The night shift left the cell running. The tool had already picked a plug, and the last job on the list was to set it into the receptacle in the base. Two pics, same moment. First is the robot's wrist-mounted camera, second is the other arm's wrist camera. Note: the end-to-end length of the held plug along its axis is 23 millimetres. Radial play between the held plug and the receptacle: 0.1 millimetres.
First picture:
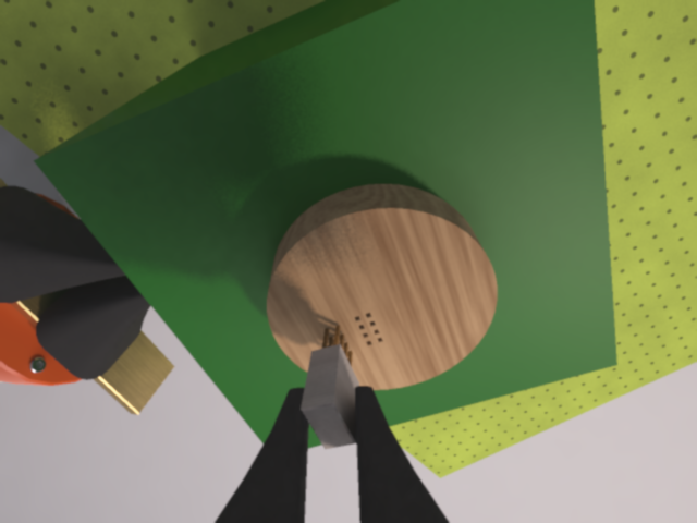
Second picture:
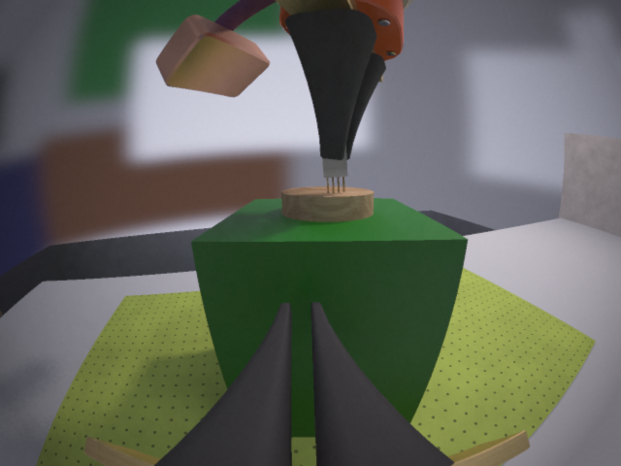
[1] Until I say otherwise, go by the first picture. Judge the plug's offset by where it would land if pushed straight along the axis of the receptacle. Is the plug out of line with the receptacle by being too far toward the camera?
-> No
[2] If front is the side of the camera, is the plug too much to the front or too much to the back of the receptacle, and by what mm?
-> Too much to the back, 2 mm.
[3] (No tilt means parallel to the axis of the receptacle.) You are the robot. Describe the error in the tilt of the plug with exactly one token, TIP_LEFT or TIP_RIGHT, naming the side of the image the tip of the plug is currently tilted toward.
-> TIP_RIGHT
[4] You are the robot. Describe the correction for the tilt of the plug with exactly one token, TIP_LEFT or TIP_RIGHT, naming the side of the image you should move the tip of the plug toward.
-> TIP_LEFT
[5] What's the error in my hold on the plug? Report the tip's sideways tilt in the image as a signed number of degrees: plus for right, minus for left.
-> 5°
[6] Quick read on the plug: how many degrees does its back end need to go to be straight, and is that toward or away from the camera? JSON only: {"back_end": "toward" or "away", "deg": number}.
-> {"back_end": "away", "deg": 2}
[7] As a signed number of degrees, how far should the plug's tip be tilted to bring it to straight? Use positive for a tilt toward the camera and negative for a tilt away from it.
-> +2°
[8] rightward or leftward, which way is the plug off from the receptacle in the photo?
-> leftward
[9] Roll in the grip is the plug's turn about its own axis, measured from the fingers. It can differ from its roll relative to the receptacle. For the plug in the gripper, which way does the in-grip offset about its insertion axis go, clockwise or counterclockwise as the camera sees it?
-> counterclockwise
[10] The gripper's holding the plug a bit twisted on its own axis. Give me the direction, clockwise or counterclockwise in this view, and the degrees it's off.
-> Counterclockwise, 20°
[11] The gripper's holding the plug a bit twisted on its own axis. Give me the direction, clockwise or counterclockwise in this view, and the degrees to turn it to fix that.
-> Clockwise, 20°
